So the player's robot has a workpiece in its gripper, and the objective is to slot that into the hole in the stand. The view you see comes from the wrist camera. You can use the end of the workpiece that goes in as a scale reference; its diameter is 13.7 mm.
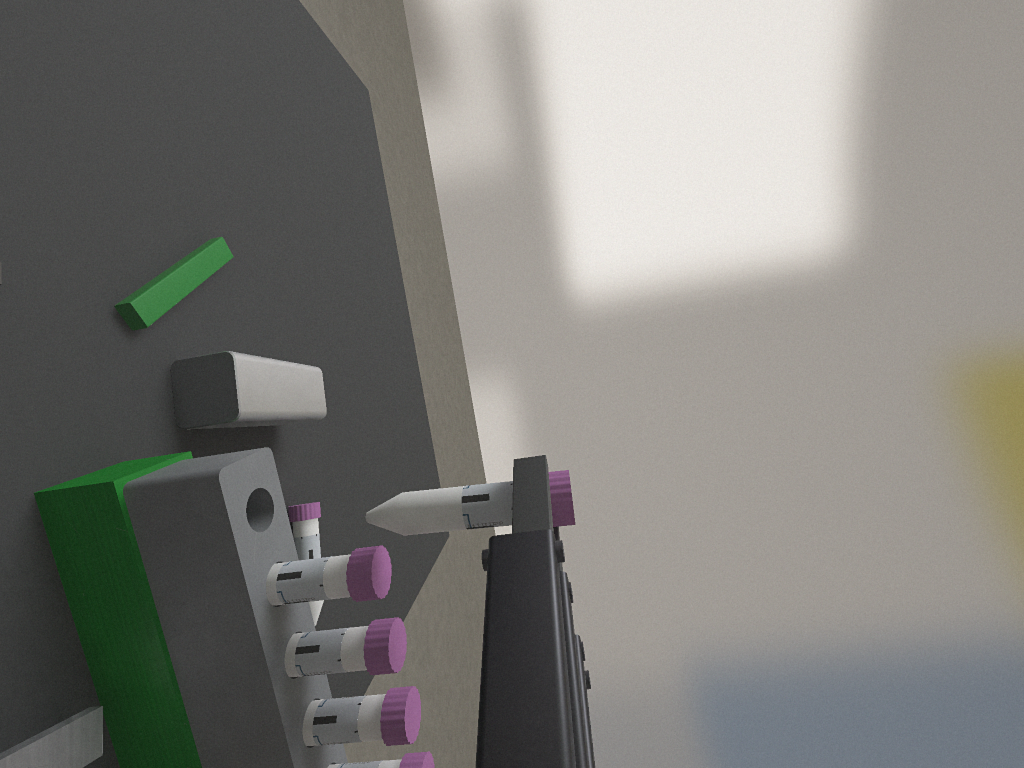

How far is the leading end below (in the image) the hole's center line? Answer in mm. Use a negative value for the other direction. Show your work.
Leading end at (367, 517), hole at (260, 509)
Gap along the axis ≈ 37.9 mm
Pushed straight in, it lands at (261, 531)
Its miss has a component of 21.5 px down in the image
Scale that way ≈ 3.03 px/mm
Offset = 21.5 / 3.03 = 7.1 mm
Answer: +7.1

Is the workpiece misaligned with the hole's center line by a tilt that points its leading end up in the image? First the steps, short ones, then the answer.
Leading end at (367, 517)
50 mm back along its center line: (517, 502)
If it were straight, that would be at (516, 497)
The difference has a component of 4.7 px down in the image
At about 3.22 px/mm, that's 4.7 / 3.22 = 1.5 mm
Its rear end leans asin(1.5 / 50) = 2° that way, so its leading end points up in the image
Answer: yes

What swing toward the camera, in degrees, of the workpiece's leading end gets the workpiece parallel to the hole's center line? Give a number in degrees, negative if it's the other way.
-1
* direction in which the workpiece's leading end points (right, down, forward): [-0.99, 0.12, 0.09]
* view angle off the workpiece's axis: 67 deg
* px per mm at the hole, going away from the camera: 1.9
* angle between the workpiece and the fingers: 90 deg
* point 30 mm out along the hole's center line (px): (343, 498)
